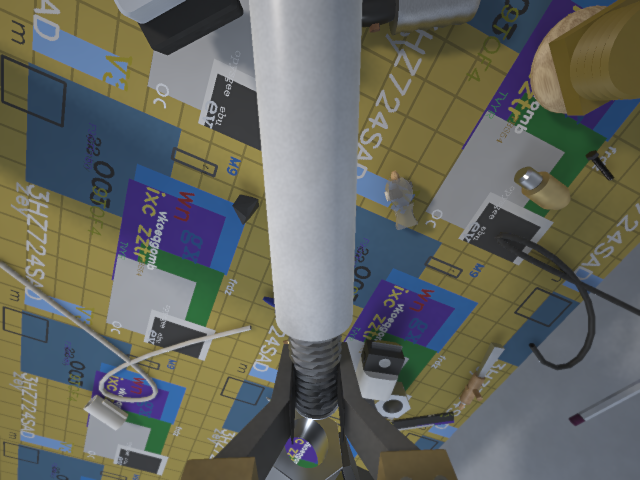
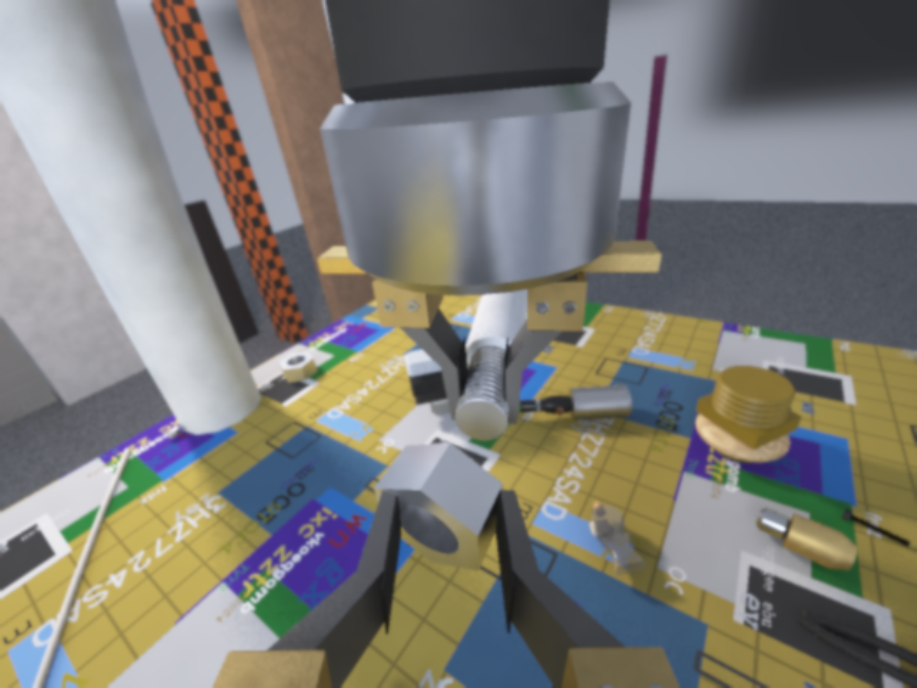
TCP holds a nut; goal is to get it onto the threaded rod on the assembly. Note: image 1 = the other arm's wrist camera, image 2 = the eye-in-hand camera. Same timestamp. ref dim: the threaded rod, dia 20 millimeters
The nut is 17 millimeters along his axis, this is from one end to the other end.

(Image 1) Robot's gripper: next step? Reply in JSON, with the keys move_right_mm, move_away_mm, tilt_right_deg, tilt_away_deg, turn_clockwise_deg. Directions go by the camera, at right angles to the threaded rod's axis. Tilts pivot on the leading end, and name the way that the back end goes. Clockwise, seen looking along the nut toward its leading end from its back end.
{"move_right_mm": 5.0, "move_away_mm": -1.9, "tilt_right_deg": 17, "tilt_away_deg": -7, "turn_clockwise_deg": 0}

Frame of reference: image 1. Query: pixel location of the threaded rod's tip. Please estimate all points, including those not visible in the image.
(316, 398)

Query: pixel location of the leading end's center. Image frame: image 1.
(306, 441)

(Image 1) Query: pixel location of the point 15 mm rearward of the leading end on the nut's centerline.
(298, 458)

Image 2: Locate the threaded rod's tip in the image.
(480, 420)

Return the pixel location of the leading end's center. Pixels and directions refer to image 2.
(453, 481)

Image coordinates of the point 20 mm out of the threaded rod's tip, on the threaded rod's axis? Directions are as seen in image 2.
(473, 460)

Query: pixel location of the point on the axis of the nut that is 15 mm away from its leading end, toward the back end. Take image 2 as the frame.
(429, 523)

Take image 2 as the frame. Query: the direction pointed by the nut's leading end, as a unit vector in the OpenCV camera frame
[0.45, -0.54, 0.71]

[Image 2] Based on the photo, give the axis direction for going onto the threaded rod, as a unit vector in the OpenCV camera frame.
[0.17, -0.48, 0.86]

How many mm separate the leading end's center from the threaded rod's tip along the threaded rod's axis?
27.8 mm

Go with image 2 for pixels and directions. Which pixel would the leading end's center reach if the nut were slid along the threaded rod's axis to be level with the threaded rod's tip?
(467, 423)

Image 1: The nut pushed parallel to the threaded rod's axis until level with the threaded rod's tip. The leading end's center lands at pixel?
(304, 395)

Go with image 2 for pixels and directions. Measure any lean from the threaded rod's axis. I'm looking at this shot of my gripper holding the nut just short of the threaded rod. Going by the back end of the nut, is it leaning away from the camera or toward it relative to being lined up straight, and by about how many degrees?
Away from the camera, 10°

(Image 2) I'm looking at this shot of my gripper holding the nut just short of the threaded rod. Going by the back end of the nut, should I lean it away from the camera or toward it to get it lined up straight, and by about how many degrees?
Toward the camera, 10°

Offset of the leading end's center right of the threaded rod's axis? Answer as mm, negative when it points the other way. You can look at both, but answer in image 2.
-4.5

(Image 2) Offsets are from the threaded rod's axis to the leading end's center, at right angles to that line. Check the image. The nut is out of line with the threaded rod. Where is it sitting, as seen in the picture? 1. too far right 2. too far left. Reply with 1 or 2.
2

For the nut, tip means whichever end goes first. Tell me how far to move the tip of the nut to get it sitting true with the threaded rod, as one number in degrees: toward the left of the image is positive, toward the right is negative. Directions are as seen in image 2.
15°
